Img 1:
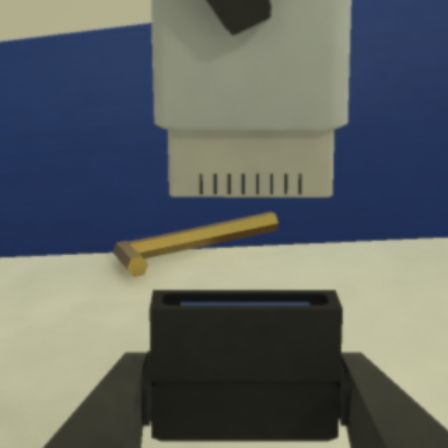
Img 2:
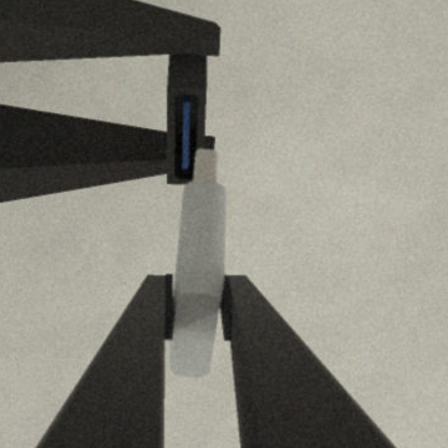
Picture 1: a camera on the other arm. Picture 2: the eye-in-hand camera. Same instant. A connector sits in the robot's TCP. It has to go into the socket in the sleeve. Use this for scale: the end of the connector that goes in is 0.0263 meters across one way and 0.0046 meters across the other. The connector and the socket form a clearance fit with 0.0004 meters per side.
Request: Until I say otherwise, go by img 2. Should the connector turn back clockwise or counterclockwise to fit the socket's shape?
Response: counterclockwise
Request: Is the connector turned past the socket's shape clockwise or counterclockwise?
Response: clockwise
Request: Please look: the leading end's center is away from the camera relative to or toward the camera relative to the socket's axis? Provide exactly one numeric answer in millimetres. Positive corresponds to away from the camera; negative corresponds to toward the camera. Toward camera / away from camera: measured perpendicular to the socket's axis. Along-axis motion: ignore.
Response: 0.9
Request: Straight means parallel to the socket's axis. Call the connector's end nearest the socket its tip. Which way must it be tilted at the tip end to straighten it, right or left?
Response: left
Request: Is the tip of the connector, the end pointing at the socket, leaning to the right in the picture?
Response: Yes
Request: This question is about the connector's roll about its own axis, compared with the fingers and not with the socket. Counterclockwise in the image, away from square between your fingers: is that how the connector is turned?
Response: No
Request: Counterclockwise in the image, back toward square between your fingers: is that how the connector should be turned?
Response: Yes
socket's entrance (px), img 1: (245, 299)
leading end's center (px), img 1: (250, 193)
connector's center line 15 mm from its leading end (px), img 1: (250, 102)
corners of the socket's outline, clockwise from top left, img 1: (163, 293), (326, 293), (330, 305), (161, 305)
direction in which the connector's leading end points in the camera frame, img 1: [0.01, 0.96, 0.27]
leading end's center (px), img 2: (202, 192)
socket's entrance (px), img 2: (185, 139)
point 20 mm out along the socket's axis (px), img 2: (183, 200)
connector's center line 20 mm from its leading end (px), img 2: (198, 261)
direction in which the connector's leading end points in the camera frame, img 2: [0.07, -0.66, 0.74]
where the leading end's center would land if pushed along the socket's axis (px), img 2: (202, 142)
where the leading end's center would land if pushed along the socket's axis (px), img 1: (249, 290)
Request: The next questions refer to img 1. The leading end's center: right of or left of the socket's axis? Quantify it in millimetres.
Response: 0.7 mm right
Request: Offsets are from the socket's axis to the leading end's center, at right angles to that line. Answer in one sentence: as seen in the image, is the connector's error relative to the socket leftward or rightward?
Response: Its error is rightward.
